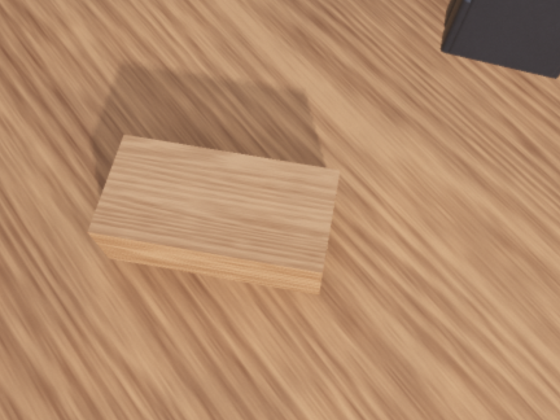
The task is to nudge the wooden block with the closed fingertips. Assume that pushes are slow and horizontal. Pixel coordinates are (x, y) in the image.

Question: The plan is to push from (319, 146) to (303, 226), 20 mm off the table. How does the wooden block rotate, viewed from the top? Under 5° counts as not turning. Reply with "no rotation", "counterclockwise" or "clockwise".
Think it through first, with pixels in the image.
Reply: In the image, it goes mostly down.
The center of mass is at (221, 215). Projected to the push's height, it's at (220, 210).
The push's line passes right of the center of mass.
Pushing down, right of the center of mass, turns it clockwise.
Answer: clockwise
